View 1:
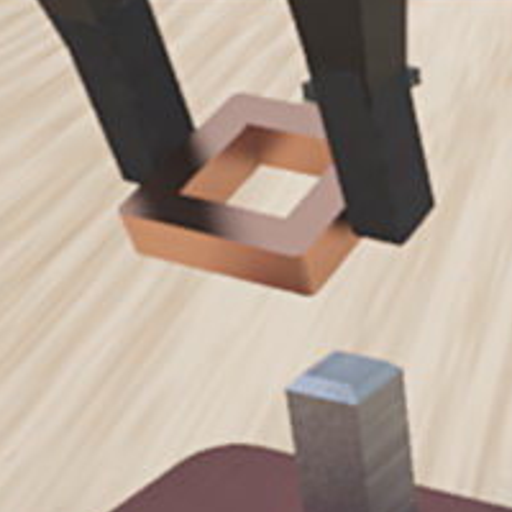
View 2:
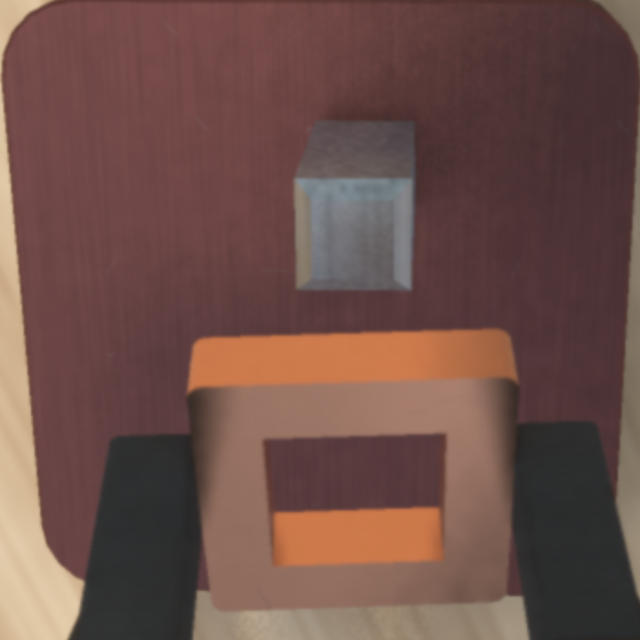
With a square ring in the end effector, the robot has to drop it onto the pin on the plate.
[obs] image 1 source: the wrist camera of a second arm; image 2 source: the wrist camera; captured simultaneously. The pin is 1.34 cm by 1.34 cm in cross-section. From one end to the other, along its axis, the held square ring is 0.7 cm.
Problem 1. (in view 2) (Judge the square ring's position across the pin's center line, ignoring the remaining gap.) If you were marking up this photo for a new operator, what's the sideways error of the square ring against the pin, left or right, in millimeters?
Right, 3.5 mm
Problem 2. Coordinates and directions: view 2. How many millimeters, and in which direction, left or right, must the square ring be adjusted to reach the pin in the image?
3.5 mm, left
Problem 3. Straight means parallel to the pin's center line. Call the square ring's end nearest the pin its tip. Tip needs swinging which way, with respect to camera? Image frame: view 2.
Away from the camera.
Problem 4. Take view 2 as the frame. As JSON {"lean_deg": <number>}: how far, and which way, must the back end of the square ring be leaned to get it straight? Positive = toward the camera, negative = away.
{"lean_deg": 16.7}
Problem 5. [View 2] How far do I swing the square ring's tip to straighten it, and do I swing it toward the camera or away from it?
16.7°, away from the camera
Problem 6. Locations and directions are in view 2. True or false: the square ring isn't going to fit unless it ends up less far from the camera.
True
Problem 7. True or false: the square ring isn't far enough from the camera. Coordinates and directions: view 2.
False
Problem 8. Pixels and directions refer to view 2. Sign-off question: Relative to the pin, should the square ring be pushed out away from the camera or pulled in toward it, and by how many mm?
In toward the camera, 11.6 mm
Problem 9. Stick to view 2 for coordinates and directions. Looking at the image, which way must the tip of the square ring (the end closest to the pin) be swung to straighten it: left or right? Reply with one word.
right
